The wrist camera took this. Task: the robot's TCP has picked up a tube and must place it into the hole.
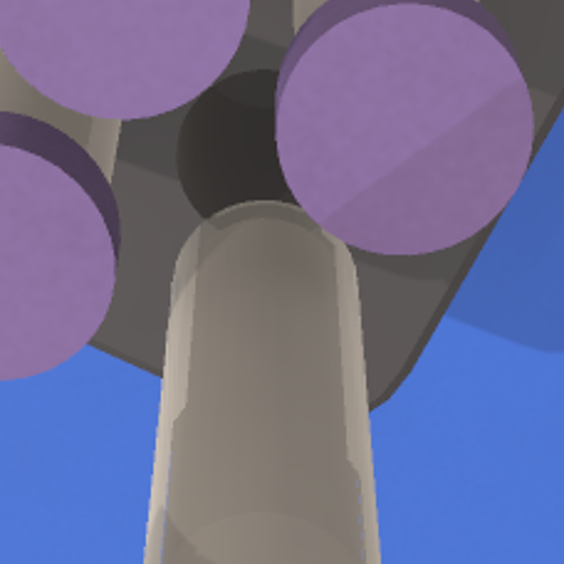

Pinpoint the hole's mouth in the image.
(265, 158)
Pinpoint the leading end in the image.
(265, 283)
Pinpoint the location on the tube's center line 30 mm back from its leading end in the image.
(263, 485)
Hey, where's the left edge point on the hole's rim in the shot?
(175, 157)
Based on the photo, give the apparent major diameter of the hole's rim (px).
179 px
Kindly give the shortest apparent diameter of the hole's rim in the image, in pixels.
172 px
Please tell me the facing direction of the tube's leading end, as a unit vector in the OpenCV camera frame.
[-0.03, -0.52, 0.85]
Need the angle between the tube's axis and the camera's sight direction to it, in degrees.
21.9°
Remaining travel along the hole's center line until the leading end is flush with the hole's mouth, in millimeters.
27.6 mm
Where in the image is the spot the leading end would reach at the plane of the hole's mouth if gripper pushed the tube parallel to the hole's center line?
(265, 150)
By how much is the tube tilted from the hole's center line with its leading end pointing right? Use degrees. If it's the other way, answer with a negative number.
0.2
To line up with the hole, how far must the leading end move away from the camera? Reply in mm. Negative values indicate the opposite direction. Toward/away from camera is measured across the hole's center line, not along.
0.6
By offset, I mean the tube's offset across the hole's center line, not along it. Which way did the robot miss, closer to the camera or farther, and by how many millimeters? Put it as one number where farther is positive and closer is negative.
-0.6 mm
